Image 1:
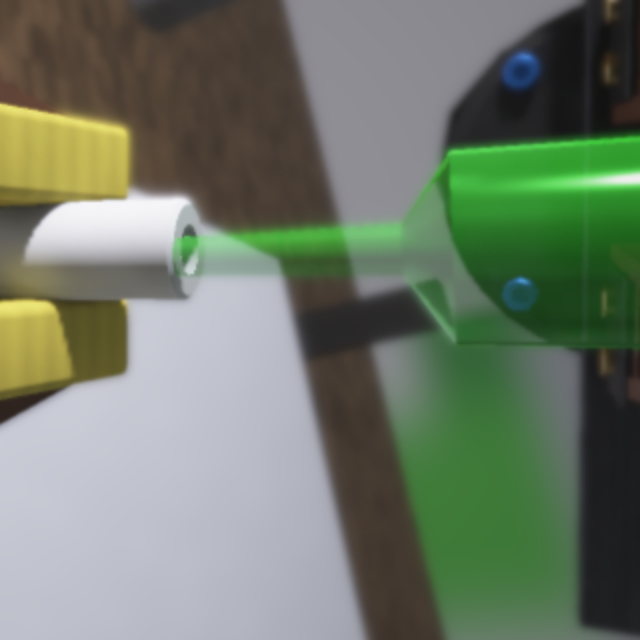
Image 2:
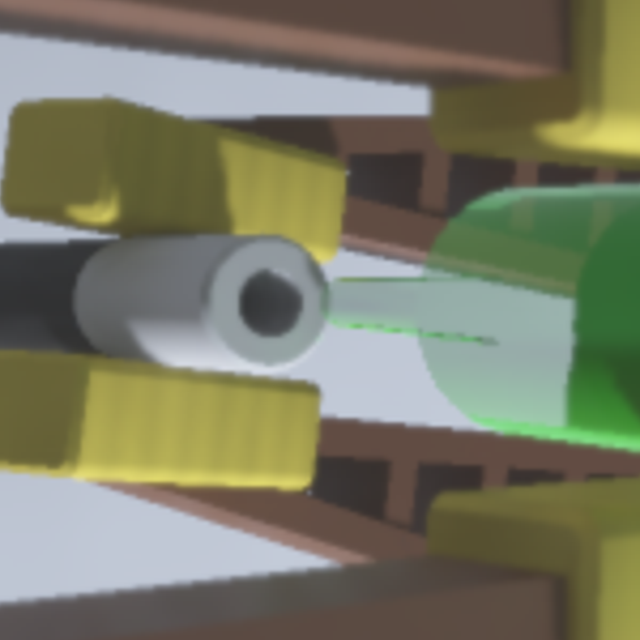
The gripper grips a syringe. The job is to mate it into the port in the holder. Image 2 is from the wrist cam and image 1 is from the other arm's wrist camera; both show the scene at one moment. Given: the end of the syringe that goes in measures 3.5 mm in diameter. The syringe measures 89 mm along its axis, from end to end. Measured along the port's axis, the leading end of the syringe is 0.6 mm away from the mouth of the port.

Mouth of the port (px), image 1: [189, 249]
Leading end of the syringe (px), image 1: [178, 257]
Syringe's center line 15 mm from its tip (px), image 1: [396, 250]
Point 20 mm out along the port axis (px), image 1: [471, 244]
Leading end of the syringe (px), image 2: [342, 302]
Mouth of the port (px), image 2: [271, 303]
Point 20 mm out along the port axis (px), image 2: [478, 307]
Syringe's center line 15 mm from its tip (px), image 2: [487, 309]
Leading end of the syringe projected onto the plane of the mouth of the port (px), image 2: [337, 302]
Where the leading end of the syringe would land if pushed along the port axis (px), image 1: [170, 257]

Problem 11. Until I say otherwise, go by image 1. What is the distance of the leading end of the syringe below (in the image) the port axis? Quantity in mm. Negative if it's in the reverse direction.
0.6

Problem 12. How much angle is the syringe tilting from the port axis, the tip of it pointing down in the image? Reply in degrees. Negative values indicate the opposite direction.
1

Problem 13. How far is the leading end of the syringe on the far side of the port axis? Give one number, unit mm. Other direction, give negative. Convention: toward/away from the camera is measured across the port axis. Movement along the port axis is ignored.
-4.1

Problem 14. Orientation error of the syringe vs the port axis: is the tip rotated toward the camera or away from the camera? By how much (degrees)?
2 deg toward

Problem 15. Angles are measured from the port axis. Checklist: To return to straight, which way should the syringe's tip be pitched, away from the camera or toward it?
The tip should be pitched 2° away from the camera.
